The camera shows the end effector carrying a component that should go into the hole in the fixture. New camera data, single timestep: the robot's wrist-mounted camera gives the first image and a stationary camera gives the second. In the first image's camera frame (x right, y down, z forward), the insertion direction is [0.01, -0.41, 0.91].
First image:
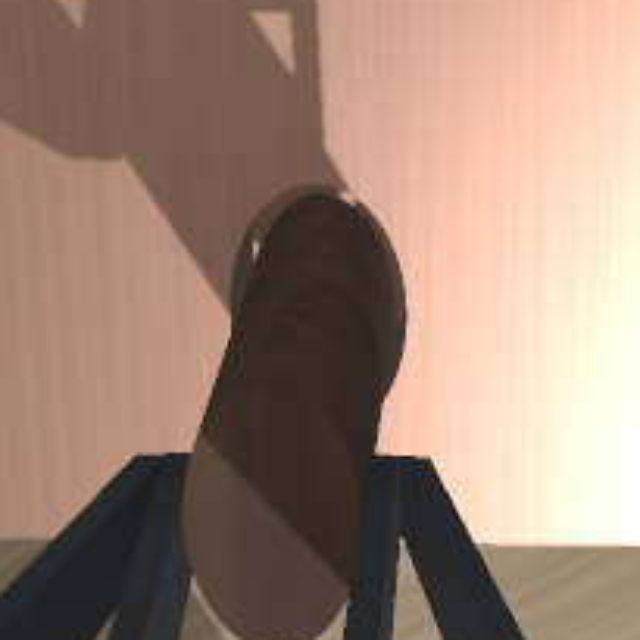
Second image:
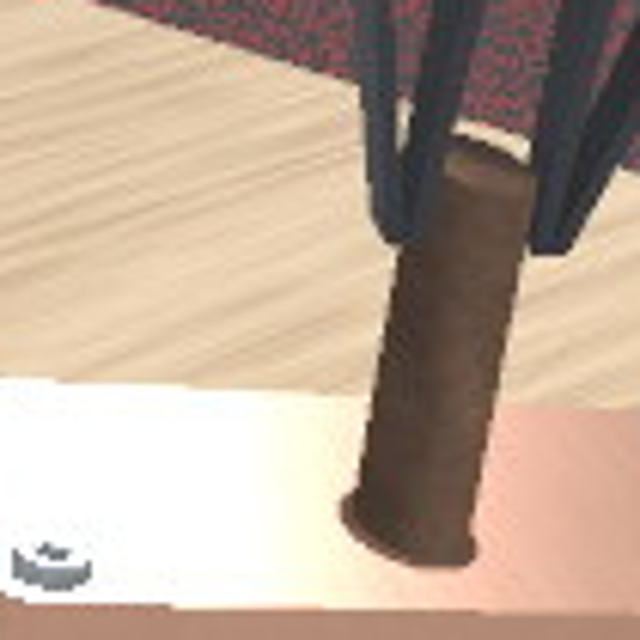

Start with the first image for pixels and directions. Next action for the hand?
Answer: It's lined up and straight, so guide it straight in.
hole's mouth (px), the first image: (318, 313)
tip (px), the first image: (323, 307)
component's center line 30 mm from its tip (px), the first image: (280, 489)
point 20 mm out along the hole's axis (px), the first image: (290, 427)
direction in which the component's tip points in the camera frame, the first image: [0.01, -0.41, 0.91]
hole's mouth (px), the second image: (407, 528)
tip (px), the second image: (409, 524)
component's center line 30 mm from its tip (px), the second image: (469, 209)
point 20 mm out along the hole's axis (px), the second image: (446, 319)
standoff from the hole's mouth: 0 mm
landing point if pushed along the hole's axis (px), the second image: (409, 526)
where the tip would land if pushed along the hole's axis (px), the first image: (323, 306)
